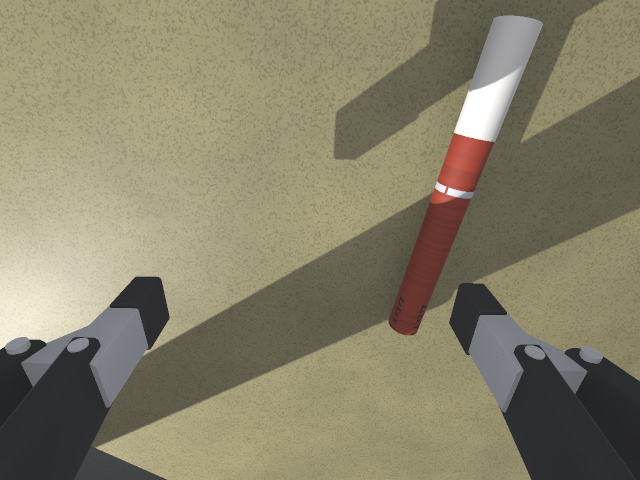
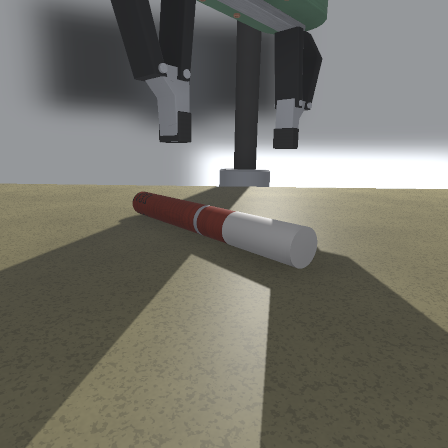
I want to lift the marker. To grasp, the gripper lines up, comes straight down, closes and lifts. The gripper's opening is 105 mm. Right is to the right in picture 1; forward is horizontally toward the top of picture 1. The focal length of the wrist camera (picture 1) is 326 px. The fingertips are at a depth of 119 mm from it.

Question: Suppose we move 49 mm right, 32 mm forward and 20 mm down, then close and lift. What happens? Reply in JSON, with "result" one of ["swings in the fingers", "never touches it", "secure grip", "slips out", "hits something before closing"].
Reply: {"result": "never touches it"}
